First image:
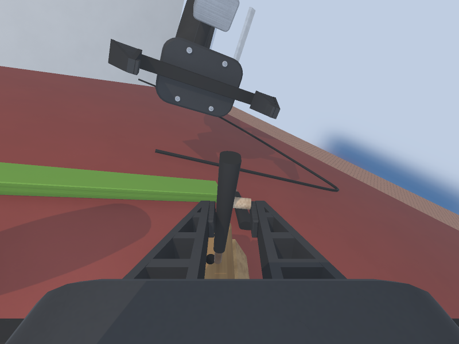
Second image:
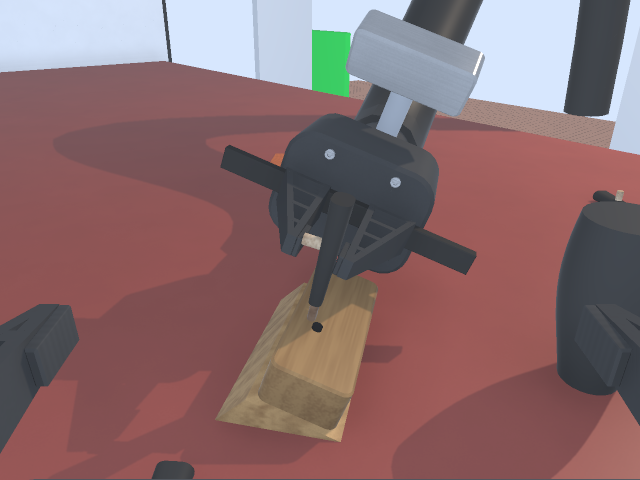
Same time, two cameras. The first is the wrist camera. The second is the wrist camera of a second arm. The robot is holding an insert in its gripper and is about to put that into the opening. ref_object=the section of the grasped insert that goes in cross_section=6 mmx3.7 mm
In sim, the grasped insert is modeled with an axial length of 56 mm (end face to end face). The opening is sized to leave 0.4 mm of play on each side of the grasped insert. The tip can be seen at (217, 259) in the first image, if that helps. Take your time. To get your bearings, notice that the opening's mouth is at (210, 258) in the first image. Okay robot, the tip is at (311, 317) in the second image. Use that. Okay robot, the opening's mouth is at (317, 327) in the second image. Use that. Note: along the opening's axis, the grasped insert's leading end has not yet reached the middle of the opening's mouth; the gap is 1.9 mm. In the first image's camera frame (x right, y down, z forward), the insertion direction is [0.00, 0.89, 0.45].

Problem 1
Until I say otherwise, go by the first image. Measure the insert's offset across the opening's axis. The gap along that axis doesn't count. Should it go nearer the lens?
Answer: No

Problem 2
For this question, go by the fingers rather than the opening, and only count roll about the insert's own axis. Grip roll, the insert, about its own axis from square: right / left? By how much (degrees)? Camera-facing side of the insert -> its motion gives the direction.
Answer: 0°

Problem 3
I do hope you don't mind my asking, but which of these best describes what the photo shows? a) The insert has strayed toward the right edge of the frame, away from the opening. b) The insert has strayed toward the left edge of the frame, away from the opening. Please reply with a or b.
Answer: a

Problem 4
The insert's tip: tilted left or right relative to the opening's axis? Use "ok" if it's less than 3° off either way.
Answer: Left

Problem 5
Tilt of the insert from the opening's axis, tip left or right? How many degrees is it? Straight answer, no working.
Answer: Left, 6°

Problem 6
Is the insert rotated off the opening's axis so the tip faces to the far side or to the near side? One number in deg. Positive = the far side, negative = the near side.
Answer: 0

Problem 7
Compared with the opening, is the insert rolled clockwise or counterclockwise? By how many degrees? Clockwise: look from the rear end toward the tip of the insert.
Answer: Clockwise, 2°
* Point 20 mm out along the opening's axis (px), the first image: (208, 228)
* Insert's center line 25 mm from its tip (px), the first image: (222, 219)
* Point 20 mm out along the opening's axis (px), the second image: (333, 290)
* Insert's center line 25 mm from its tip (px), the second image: (324, 268)
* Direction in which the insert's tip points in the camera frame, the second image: [-0.22, 0.86, 0.46]
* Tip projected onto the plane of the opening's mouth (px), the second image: (310, 320)
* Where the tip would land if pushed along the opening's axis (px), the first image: (217, 262)

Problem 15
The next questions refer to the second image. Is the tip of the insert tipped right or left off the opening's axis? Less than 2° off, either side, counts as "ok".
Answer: Right

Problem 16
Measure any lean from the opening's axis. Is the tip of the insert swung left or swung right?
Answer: It's swung right.
